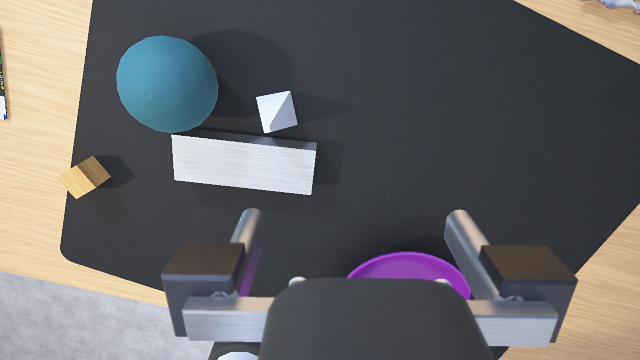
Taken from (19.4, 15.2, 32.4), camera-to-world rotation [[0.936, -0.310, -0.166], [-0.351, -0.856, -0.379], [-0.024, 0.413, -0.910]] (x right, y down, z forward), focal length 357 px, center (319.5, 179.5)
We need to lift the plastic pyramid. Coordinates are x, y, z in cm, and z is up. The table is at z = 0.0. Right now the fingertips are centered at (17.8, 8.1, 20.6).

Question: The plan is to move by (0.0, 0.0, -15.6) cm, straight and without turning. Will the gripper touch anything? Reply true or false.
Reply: false

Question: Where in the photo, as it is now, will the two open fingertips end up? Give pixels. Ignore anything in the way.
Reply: (298, 119) and (385, 119)
